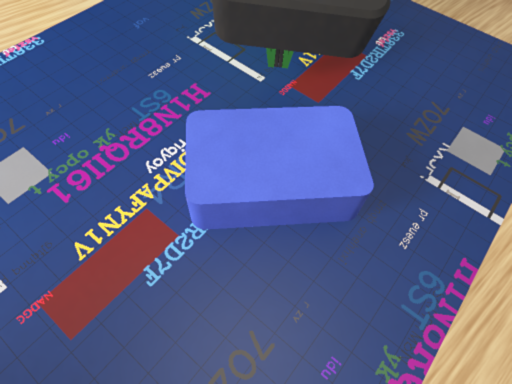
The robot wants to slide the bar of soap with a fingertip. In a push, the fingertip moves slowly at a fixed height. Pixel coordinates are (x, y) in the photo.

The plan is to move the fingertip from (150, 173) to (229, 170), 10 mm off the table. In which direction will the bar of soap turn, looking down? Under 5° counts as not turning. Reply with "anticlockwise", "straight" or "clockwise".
straight
